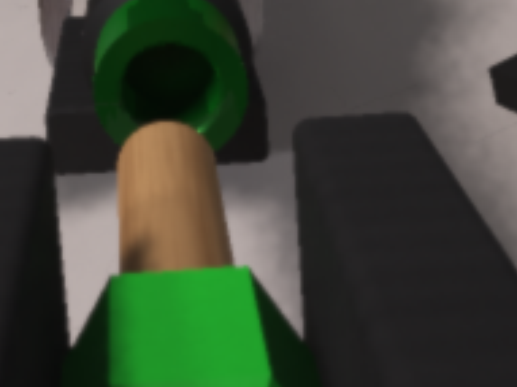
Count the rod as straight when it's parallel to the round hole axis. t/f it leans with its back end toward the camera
false
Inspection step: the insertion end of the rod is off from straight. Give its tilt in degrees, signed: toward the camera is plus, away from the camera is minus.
2°
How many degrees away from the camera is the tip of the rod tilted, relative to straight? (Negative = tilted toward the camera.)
-2°
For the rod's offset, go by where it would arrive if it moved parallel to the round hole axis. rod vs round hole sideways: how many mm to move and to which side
0.9 mm, right
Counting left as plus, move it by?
-0.9 mm
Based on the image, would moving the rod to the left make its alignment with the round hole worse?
Yes
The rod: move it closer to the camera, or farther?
Closer
